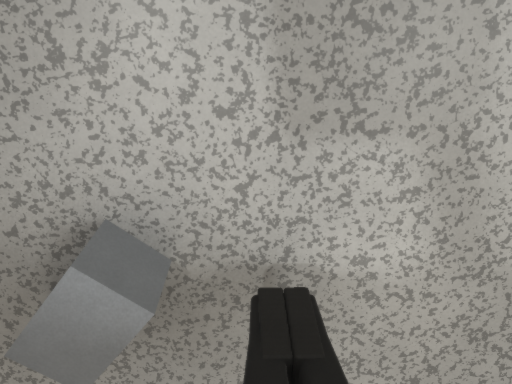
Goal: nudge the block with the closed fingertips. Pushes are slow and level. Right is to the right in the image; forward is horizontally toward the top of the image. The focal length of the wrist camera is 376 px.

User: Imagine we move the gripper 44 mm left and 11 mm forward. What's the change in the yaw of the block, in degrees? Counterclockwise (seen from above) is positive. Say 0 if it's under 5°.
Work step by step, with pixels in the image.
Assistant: The push goes from (282, 308) to (109, 277).
In the image, it goes mostly left.
The center of mass is at (94, 304). Projected to the push's height, it's at (91, 310).
The push's line passes above the center of mass.
Pushing left, above the center of mass, turns it counterclockwise.
Answer: 37
